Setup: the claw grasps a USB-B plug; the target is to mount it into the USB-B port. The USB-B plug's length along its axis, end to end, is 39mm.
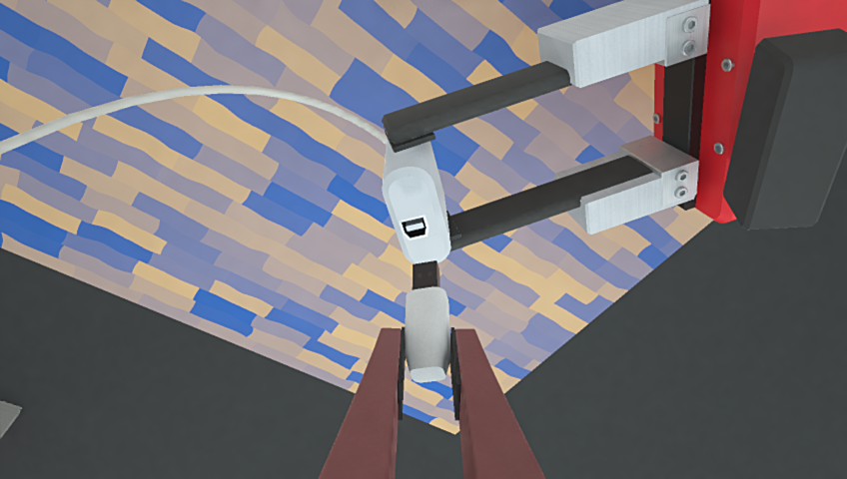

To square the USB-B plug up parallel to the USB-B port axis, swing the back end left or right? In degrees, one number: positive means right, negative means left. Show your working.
Tip at (427, 268)
30 mm back along its center line: (427, 347)
If it were straight, that would be at (430, 334)
The difference has a component of 3.0 px left
At about 3.55 px/mm, that's 3.0 / 3.55 = 0.8 mm
Its back end leans asin(0.8 / 30) = 2° that way, so its tip points right
Answer: 2

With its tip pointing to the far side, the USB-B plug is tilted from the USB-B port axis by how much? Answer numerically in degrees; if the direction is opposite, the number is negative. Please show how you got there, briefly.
If it were straight, the USB-B plug would be seen about 38° from end-on
It's seen about 48° from end-on
Its back end leans 48 - 38 = 10° to the far side, so its tip points to the near side
Answer: -10

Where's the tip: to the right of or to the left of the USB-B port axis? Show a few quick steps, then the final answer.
Tip at (427, 268), USB-B port at (414, 228)
Gap along the axis ≈ 23.5 mm
Pushed straight in, it lands at (425, 230)
Its miss has a component of 10.4 px right
Scale that way ≈ 2.7 px/mm
Offset = 10.4 / 2.7 = 3.9 mm
Answer: Right

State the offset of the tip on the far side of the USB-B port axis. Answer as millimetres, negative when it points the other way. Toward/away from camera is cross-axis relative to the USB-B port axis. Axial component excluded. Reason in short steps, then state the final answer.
Tip at (427, 268), USB-B port at (414, 228)
Gap along the axis ≈ 23.5 mm
Pushed straight in, it lands at (425, 230)
Its miss has a component of 2.5 px to the far side
Scale that way ≈ 2.27 px/mm
Offset = 2.5 / 2.27 = 1.1 mm
Answer: 1.1

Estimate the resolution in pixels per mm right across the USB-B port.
2.7

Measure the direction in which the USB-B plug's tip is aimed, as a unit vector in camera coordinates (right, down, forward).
[0.00, -0.71, 0.70]
